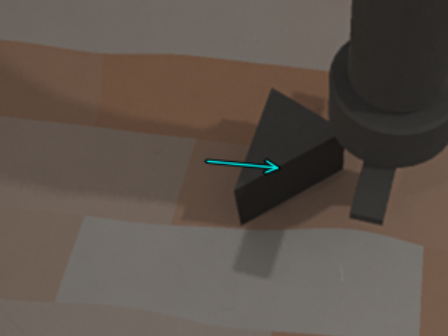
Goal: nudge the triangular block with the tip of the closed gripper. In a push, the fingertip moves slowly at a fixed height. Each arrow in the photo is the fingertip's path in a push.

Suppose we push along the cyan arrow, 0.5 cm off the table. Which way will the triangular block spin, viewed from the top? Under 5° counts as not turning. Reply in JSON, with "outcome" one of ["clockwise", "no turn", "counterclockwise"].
{"outcome": "no turn"}
